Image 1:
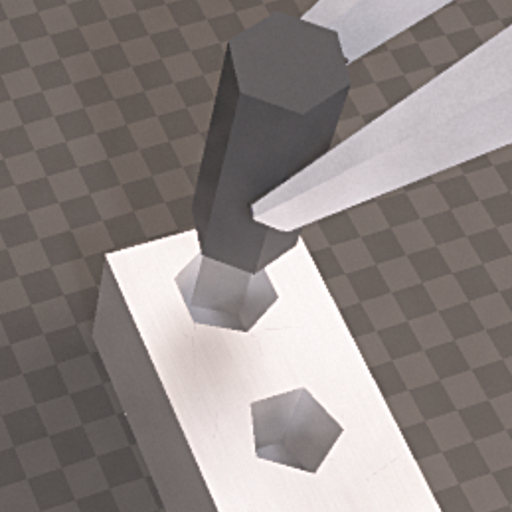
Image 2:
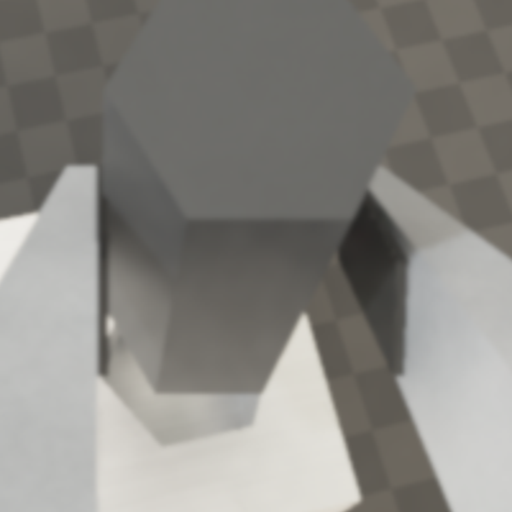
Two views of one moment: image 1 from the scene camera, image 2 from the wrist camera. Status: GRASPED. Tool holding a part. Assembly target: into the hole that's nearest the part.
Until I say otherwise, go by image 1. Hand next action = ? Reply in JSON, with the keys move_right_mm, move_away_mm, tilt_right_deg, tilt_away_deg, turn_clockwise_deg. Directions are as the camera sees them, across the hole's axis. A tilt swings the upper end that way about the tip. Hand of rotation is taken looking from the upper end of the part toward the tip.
{"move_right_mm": 0.2, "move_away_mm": 0.1, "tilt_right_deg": 0, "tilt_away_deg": 1, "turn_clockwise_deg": -12}
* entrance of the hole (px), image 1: (226, 288)
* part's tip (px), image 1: (243, 226)
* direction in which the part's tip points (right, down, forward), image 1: [-0.02, 0.50, 0.87]
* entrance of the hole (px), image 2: (187, 354)
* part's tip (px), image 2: (204, 301)
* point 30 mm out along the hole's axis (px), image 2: (204, 304)
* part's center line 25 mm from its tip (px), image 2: (220, 242)
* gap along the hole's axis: 30.7 mm
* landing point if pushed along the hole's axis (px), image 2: (187, 353)
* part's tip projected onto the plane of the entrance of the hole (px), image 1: (225, 288)
